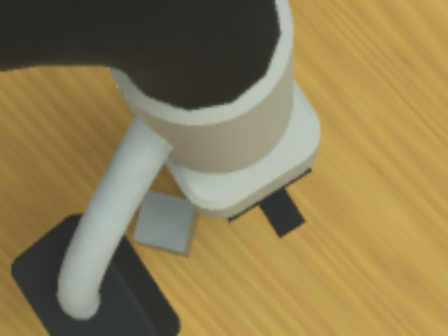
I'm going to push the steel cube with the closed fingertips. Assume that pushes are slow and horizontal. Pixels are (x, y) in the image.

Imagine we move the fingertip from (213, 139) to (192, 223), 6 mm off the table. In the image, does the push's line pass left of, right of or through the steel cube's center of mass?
Right of it

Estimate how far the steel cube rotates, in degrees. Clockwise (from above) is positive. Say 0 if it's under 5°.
40
